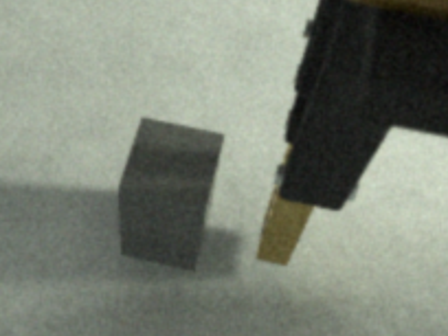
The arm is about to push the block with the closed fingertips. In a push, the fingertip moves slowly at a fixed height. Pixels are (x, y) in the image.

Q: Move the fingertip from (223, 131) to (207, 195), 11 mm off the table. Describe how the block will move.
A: It slides, and turns clockwise by about 25° (seen from above).
